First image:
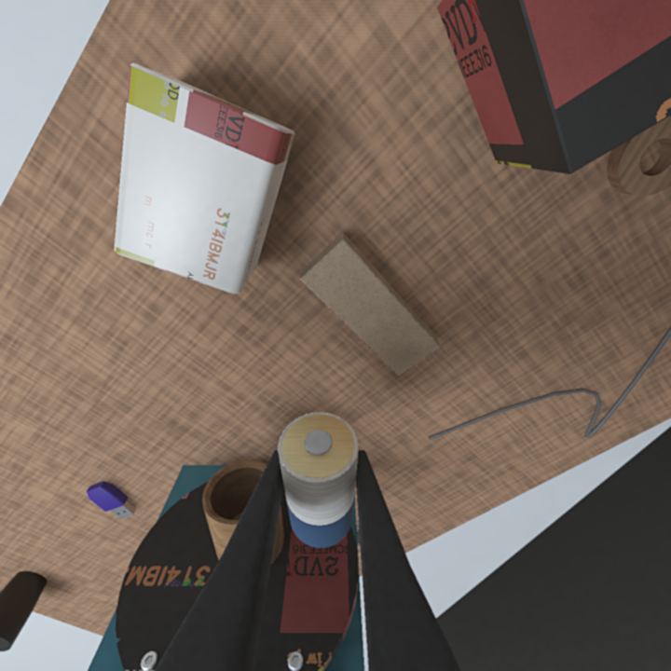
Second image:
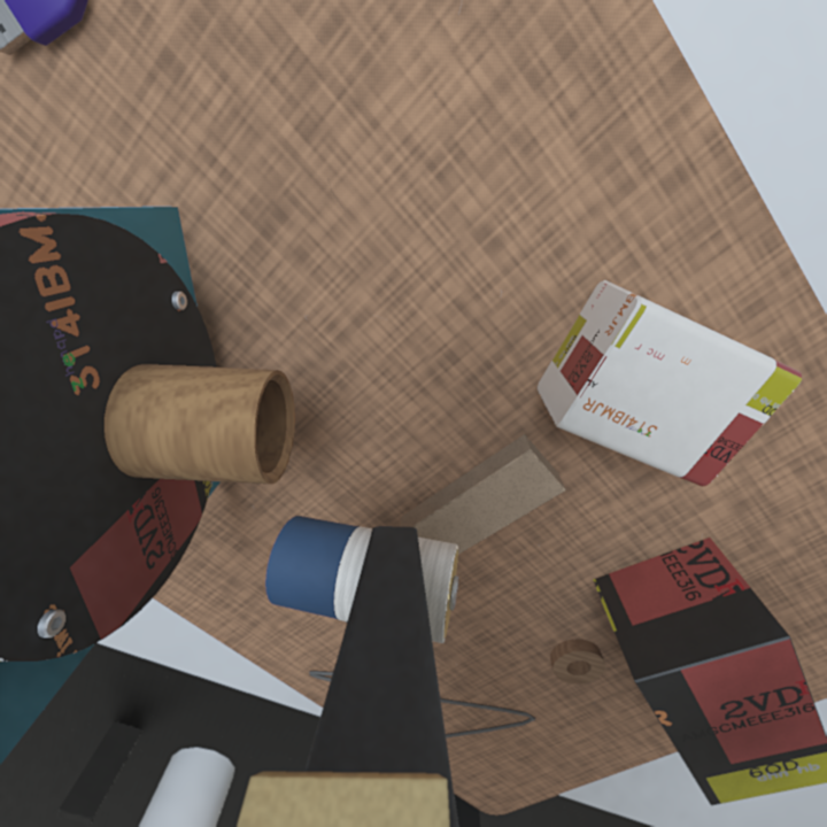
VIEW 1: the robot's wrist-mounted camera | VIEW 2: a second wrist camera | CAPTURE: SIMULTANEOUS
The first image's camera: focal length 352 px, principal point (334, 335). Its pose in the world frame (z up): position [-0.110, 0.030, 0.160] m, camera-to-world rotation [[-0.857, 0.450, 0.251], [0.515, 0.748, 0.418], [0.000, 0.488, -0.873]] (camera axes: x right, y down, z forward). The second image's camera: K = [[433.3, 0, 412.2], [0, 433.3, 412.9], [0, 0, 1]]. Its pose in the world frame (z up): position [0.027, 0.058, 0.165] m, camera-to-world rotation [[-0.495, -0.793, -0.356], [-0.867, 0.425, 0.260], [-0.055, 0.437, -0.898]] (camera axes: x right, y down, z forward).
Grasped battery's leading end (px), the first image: (321, 513)
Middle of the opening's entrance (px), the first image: (241, 489)
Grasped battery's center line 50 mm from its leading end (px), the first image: (318, 443)
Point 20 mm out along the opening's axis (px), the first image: (234, 458)
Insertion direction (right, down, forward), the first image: [0.00, 0.87, 0.49]
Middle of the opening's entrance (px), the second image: (277, 426)
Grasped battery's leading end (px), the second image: (287, 558)
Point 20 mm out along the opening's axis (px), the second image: (344, 430)
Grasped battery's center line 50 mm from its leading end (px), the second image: (451, 592)
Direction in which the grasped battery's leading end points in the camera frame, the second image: [-0.97, -0.12, 0.19]
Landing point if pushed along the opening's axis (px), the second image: (275, 557)
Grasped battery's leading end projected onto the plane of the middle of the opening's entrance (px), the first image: (321, 519)
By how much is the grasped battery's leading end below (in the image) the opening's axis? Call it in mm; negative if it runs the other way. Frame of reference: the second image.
38
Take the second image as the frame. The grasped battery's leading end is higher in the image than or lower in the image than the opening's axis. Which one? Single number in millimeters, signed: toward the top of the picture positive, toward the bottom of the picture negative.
-38
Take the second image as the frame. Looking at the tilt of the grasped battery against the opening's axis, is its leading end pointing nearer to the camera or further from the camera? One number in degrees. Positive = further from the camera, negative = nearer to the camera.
8
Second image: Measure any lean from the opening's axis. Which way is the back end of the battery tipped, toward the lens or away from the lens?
Toward the lens
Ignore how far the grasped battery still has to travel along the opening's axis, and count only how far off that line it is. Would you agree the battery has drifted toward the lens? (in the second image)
No
